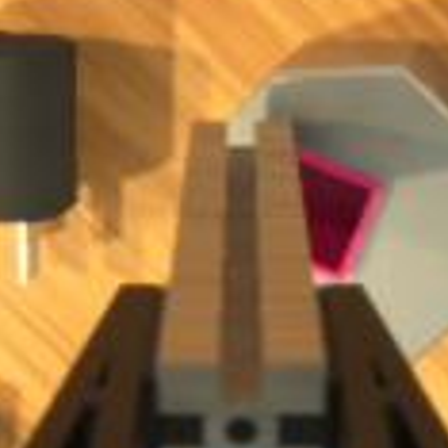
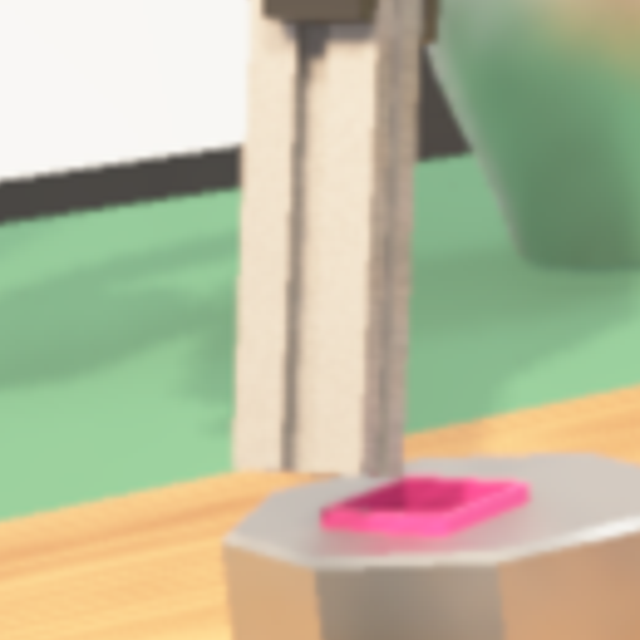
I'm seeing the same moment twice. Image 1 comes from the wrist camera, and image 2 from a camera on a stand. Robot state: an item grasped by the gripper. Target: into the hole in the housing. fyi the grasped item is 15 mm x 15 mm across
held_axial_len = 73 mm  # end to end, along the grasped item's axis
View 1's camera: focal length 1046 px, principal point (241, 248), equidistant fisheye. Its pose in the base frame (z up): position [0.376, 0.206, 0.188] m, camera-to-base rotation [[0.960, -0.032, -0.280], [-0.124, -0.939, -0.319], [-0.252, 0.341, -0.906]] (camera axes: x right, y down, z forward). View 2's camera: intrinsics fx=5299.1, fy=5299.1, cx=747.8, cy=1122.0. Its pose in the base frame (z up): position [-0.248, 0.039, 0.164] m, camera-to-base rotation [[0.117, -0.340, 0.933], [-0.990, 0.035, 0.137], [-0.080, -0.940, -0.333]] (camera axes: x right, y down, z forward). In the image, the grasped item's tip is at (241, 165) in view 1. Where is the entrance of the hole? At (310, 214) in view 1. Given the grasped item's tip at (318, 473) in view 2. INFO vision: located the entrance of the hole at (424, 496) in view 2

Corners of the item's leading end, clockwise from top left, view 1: (192, 119), (290, 119), (288, 210), (193, 210)
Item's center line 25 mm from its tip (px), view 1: (241, 229)
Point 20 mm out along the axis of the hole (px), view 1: (283, 258)
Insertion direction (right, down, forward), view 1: [0.25, -0.34, 0.91]
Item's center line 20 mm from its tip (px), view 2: (325, 294)
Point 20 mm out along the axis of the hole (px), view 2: (406, 323)
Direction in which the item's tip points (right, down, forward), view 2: [-0.05, 0.99, 0.11]
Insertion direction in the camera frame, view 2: [0.08, 0.94, 0.33]
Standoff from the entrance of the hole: 5.2 mm
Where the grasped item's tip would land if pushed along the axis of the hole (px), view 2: (323, 518)
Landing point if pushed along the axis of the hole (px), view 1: (249, 157)

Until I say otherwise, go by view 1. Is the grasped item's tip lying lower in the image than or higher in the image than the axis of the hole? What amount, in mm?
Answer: 8.8 mm higher

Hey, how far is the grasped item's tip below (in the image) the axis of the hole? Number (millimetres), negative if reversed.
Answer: -8.8

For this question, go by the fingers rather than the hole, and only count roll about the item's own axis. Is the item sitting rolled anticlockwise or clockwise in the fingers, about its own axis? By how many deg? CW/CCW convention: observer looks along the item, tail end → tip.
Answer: 0 deg

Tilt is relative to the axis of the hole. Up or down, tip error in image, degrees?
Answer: Up 4°

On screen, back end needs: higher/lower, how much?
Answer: Higher, 4°

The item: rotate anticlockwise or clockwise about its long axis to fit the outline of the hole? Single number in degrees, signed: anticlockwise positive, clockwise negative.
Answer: -18

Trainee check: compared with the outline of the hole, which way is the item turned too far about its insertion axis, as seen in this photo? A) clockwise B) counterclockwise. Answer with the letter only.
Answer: B

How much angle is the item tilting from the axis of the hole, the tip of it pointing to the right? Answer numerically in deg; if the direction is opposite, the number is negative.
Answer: -15

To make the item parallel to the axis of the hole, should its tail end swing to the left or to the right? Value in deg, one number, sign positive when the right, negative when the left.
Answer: -15

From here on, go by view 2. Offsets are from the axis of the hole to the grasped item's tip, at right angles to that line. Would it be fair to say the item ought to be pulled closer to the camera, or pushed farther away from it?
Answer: pushed

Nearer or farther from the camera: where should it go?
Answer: farther

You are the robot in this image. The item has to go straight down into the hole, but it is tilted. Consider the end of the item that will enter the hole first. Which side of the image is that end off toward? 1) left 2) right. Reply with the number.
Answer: 1

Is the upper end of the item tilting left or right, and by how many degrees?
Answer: Right, 8 degrees

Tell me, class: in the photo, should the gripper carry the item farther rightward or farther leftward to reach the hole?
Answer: It should carry it farther rightward.
